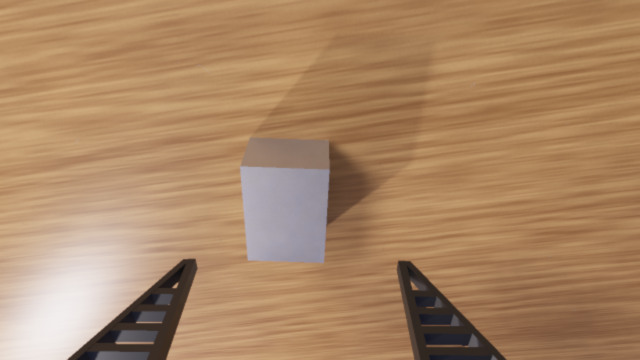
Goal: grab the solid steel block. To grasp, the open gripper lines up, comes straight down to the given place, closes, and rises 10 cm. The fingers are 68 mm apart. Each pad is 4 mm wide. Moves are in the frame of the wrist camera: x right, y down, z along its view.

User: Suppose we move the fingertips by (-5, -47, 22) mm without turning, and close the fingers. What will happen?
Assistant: The fingers miss it, and close on air.

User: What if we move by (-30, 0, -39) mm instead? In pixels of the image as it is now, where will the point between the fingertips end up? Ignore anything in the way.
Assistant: (164, 297)

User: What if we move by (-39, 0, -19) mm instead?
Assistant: (161, 277)

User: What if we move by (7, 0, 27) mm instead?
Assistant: (318, 250)

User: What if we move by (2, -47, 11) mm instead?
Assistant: (303, 128)

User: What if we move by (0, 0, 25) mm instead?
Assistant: (300, 251)

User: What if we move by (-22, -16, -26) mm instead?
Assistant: (213, 224)

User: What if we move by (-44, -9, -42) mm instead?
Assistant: (98, 265)

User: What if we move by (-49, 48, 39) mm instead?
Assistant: (190, 356)
